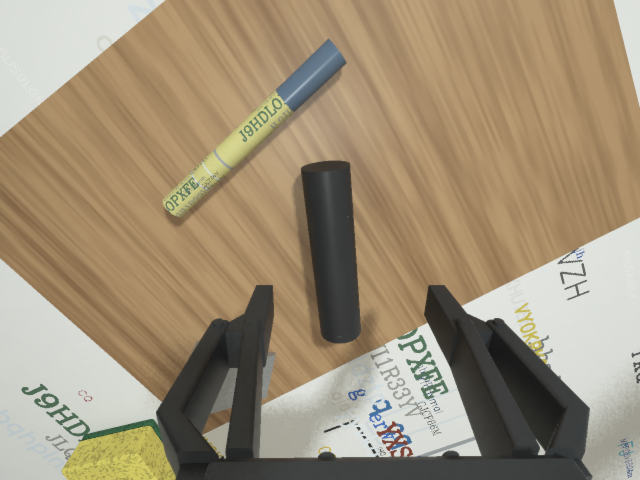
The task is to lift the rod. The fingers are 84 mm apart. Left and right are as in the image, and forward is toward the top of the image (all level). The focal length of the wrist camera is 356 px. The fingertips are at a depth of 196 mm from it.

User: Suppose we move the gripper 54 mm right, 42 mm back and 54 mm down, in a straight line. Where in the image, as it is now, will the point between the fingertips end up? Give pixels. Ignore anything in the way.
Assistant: (414, 308)

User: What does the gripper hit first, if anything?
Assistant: The rod

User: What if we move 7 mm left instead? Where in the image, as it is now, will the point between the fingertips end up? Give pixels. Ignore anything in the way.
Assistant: (338, 300)

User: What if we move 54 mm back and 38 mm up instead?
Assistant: (353, 430)

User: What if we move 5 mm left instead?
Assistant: (340, 300)

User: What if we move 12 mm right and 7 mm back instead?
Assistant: (371, 311)

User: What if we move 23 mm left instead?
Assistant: (308, 301)

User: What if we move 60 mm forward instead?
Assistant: (354, 195)

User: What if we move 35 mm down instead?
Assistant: (344, 270)
